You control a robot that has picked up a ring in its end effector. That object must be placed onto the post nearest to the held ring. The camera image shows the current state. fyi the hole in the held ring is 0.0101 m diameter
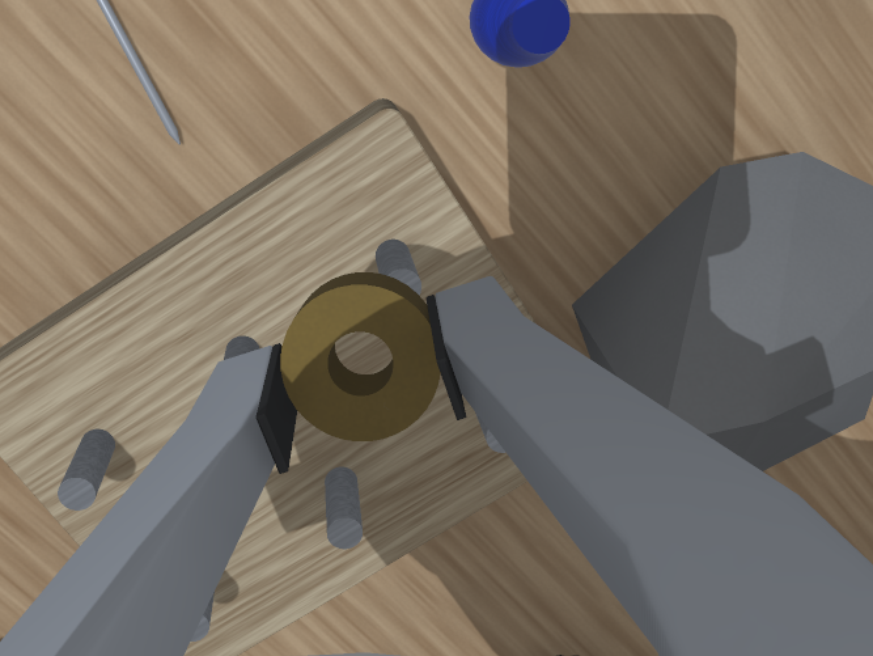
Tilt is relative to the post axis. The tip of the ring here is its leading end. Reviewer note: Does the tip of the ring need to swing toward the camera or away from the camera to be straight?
The tip needs to swing 10° toward the camera.
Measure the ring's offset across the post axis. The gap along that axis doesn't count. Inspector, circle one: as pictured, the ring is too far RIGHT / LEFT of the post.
Left
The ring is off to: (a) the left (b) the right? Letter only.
a
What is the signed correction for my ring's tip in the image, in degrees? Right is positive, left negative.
-5°
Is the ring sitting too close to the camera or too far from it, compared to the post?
Too close
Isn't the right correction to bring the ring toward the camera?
No
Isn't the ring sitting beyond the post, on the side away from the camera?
No
